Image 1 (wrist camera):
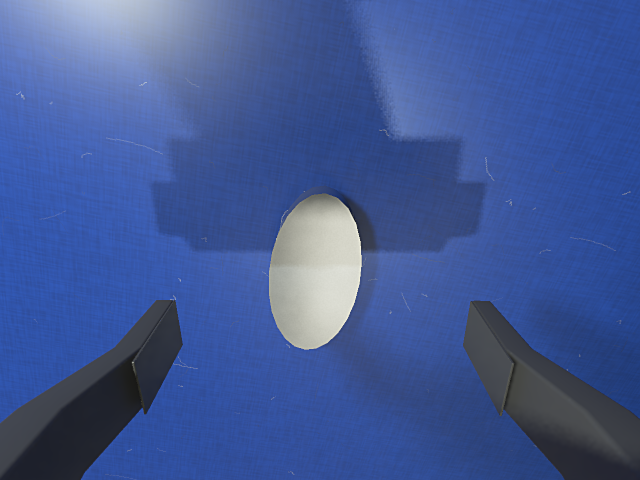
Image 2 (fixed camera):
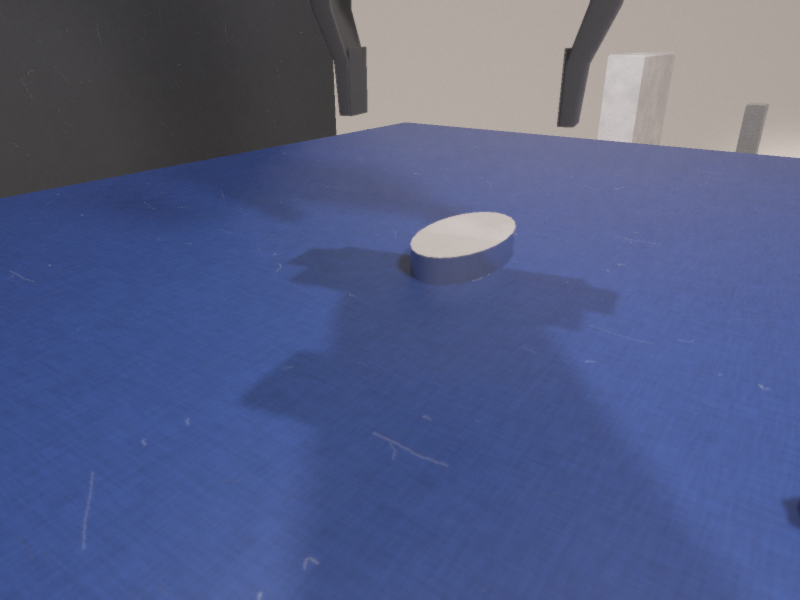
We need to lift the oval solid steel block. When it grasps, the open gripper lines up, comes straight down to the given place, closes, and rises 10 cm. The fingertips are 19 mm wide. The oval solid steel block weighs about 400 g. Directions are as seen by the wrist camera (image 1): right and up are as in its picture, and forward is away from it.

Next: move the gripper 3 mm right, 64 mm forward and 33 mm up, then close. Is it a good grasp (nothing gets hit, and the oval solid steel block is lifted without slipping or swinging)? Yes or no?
Yes
